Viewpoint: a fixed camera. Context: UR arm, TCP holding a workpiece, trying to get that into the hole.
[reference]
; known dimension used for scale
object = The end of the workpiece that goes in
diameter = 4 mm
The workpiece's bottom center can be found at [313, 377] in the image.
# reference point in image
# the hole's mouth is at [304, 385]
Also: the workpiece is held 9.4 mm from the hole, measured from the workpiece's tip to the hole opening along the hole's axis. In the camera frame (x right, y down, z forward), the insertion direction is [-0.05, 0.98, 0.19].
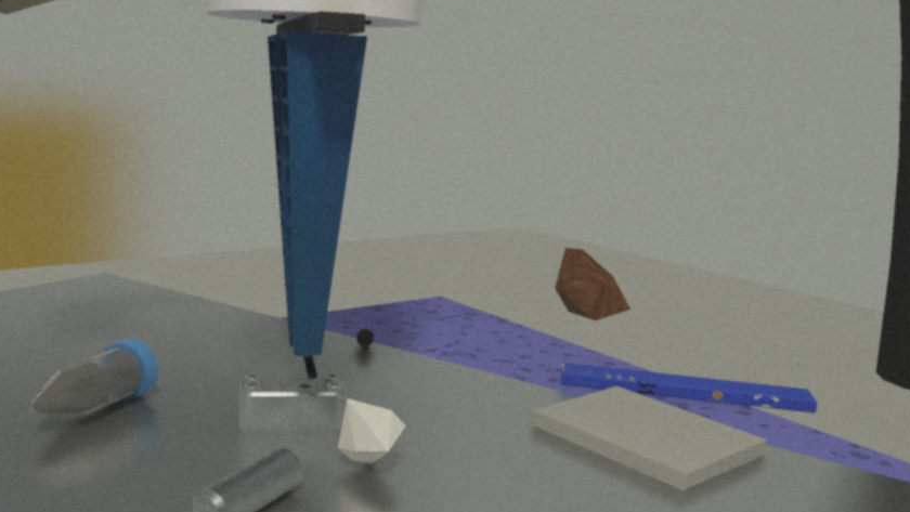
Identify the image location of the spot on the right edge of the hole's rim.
[310, 385]

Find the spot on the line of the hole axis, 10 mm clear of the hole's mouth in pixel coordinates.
[305, 362]

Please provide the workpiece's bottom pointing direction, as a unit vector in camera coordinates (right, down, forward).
[0.18, 0.94, 0.30]

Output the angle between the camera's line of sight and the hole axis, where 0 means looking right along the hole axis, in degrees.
70°

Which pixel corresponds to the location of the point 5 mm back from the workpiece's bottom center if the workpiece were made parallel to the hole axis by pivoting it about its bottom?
[313, 365]

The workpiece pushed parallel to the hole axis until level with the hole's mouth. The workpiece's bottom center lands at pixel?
[312, 399]

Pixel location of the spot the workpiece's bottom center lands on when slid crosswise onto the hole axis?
[305, 364]

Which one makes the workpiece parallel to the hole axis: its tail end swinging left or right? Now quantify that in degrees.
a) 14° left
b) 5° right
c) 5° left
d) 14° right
d

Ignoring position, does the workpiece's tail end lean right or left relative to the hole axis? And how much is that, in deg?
left, 14°

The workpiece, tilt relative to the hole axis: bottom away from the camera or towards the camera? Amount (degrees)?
Can't tell exactly from this view: probably between 10° towards and 19° away. I'd look again from closer, or from another side.

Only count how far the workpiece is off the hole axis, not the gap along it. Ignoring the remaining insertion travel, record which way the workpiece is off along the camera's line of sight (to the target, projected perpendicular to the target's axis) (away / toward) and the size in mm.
Toward, 16.5 mm

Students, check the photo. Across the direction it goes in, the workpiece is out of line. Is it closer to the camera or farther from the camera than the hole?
Closer
